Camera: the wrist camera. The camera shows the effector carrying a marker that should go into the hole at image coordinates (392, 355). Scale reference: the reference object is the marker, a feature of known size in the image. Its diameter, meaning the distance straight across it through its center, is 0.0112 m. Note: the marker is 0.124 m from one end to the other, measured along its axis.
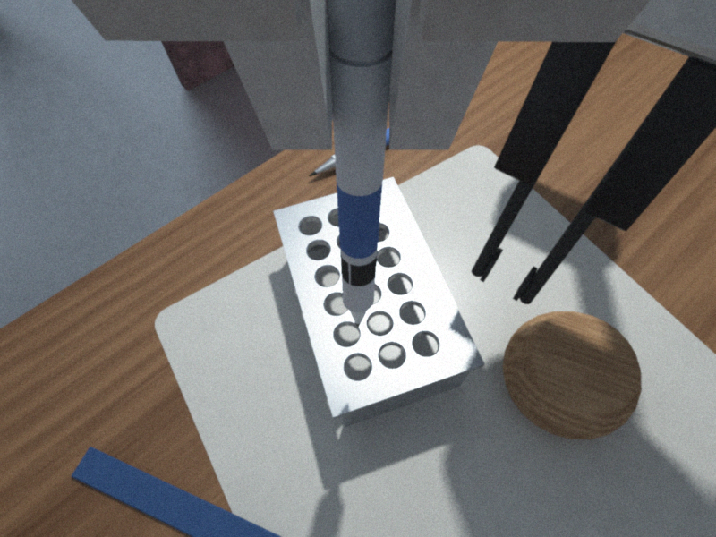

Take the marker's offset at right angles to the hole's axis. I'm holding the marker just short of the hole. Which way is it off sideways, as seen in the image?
Left.

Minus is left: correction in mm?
14.7 mm

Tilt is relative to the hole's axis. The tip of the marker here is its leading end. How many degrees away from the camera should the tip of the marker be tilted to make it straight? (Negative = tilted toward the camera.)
4°

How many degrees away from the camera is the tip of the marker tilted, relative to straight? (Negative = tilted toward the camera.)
-4°

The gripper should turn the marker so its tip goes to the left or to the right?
So the tip goes to the right.

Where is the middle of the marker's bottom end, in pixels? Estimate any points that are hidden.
(358, 326)

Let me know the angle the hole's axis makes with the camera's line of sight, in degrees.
18 degrees

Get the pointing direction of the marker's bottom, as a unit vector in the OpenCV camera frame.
[-0.01, 0.55, 0.84]

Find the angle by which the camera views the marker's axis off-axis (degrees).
26 degrees

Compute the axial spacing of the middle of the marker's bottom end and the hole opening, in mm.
37.7 mm

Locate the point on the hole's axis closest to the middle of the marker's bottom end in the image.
(394, 325)

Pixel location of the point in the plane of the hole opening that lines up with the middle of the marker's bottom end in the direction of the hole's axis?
(361, 355)

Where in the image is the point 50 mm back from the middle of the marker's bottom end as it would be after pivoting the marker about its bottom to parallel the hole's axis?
(350, 262)
